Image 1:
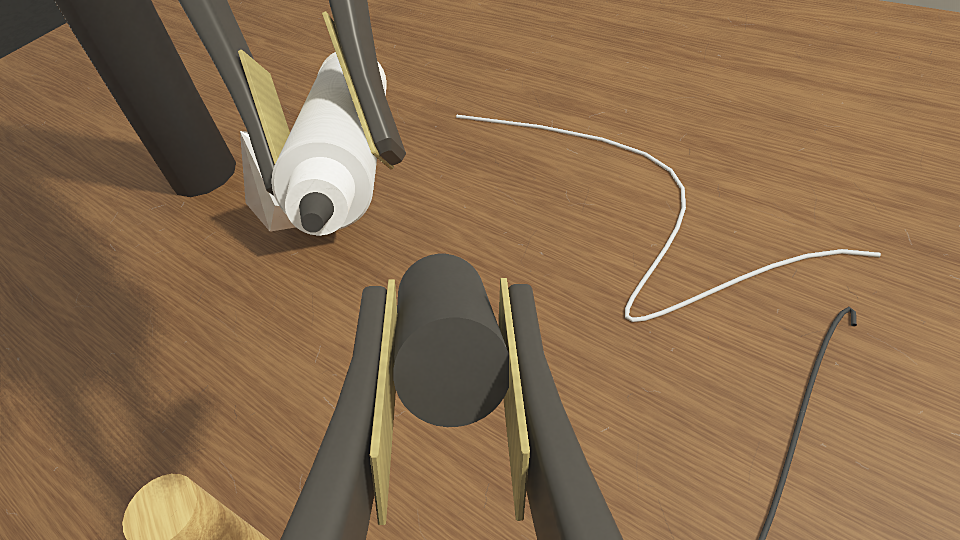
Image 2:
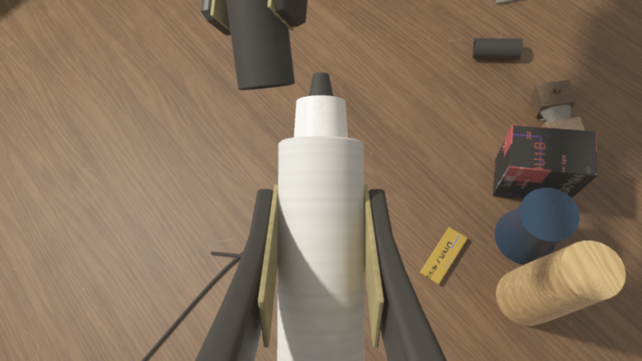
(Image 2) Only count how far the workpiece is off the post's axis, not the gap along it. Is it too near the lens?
No

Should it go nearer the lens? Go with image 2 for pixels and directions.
Yes

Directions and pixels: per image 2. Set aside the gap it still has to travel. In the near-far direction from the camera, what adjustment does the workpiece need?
Move it nearer the camera.

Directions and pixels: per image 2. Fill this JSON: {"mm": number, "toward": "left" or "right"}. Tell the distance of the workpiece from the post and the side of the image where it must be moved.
{"mm": 15.0, "toward": "right"}

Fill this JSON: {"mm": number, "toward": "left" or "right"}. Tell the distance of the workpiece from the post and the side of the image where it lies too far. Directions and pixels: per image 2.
{"mm": 15.0, "toward": "left"}

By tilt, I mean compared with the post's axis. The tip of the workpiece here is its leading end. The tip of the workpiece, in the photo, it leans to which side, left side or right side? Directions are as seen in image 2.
right

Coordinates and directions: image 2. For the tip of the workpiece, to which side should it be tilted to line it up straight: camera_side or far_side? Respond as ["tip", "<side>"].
["tip", "camera_side"]

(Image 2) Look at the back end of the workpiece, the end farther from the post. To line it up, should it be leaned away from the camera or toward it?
Away

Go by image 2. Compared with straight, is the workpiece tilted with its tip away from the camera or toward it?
It's tilted with its tip away from the camera.
